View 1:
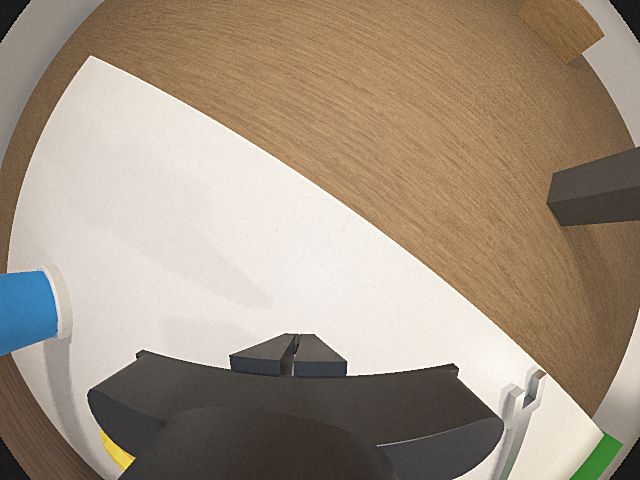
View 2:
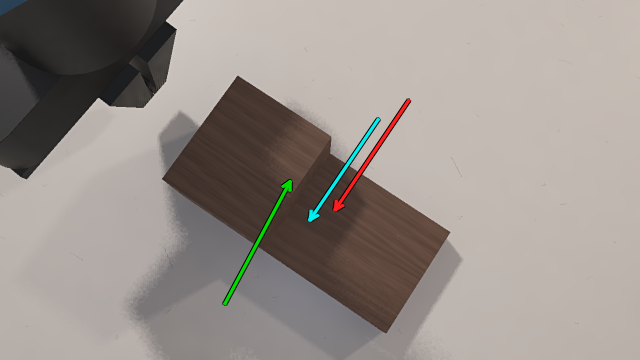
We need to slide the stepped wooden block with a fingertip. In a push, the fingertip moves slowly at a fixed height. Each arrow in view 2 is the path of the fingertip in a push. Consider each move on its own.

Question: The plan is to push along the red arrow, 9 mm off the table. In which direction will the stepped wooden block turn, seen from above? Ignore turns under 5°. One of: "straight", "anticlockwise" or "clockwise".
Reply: clockwise

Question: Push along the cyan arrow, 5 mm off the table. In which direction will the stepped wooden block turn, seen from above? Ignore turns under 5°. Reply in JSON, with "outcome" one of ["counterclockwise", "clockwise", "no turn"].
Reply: {"outcome": "clockwise"}
